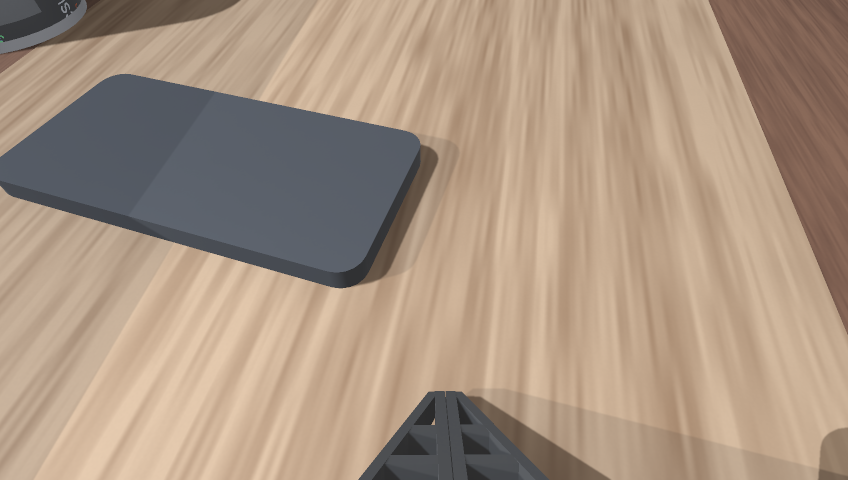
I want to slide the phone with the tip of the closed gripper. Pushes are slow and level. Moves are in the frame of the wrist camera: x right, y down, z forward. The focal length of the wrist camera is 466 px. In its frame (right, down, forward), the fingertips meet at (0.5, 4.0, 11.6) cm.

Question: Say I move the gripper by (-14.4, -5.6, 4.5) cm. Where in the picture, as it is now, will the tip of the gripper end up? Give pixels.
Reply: (22, 194)

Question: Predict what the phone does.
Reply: It slides along with almost no turn.
